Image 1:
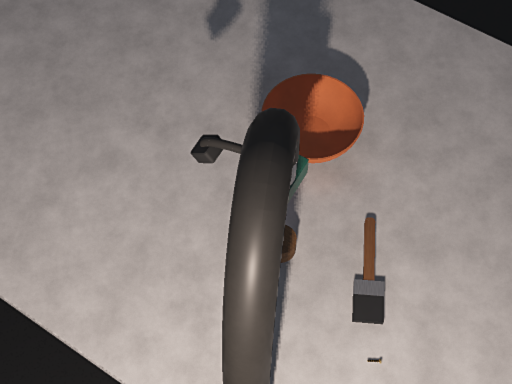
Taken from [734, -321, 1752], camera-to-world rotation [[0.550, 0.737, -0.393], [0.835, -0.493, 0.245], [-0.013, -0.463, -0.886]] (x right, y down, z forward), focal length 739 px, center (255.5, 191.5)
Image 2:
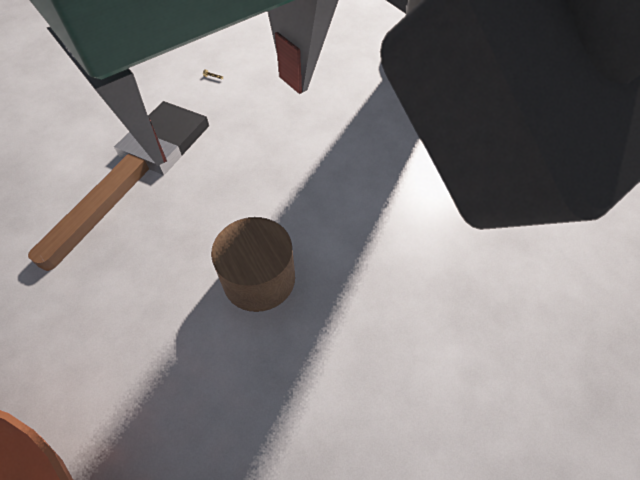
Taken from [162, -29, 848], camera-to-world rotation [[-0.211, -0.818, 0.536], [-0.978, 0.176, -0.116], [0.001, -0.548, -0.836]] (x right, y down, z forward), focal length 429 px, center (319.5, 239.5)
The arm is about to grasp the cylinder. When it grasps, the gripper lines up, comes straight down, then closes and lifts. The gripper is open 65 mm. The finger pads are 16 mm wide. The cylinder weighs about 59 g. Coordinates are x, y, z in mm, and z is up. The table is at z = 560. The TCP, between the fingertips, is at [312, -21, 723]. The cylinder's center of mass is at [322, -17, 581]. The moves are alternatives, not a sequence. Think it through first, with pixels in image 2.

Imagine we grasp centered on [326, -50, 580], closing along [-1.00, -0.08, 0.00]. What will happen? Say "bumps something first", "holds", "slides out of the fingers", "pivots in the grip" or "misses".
Open fingertips: [289, 217] and [312, 290]
Their height above the table: 20 mm
Way in: clear.
The fingers overlap it by 22 mm from their tips.
They meet a corner or a slope.
That's too steep for friction to hold.
Answer: slides out of the fingers

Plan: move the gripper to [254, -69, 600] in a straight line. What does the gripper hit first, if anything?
Path of the gripper's tip: [227, 116] to [350, 328]
Height above the table: 163 mm to 40 mm
Nothing is in the way.
Answer: Nothing
